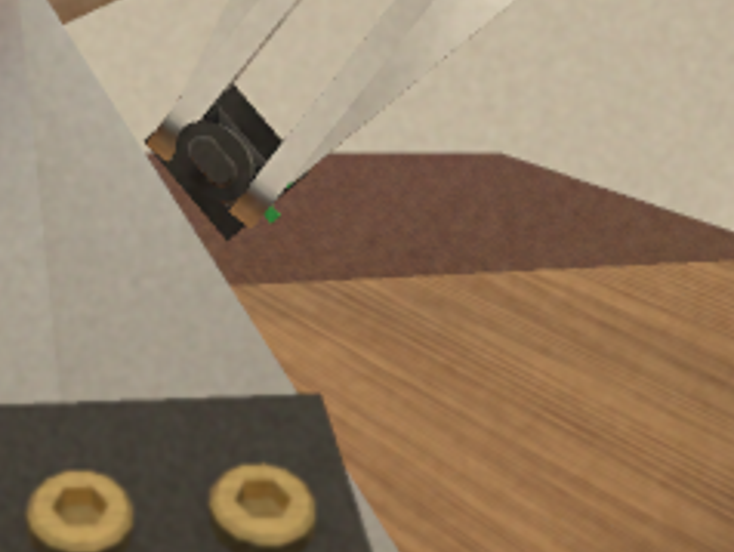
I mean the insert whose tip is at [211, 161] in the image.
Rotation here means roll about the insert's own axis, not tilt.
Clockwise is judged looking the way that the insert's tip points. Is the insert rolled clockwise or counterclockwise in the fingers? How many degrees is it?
Counterclockwise, 11.5 degrees

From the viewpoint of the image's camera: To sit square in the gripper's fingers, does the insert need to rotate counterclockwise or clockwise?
Counterclockwise

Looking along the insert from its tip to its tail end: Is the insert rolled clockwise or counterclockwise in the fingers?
Clockwise

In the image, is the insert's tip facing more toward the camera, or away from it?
Toward

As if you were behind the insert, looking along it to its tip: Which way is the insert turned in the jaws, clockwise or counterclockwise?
Counterclockwise
